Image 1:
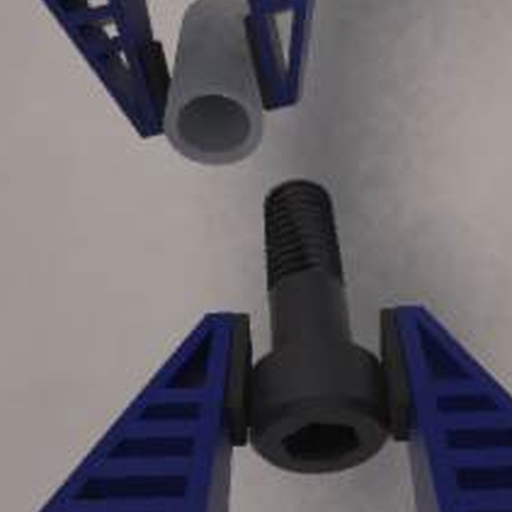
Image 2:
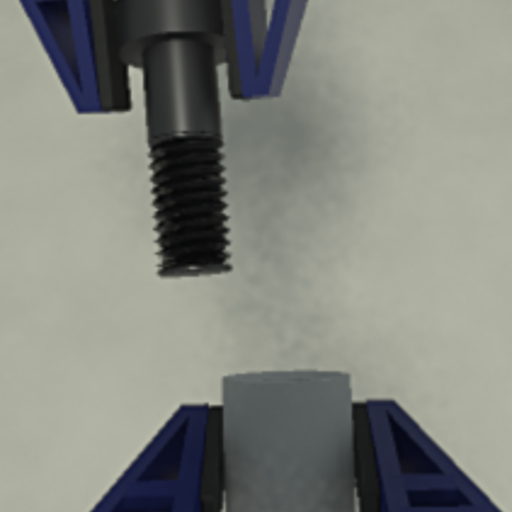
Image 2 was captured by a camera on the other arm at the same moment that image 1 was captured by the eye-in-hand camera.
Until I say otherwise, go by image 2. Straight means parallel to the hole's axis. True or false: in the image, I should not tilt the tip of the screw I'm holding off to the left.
False

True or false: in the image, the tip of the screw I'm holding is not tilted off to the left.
True

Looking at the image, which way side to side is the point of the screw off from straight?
Right

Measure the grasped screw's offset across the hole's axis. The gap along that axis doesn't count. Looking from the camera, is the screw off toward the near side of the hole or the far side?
Far side

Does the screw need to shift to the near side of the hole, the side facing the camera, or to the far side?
near

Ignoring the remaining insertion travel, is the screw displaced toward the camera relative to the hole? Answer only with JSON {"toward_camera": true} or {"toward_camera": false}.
{"toward_camera": false}

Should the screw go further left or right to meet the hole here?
right

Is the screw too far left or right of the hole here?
left

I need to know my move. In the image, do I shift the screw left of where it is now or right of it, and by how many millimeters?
Right of it, 12.8 mm
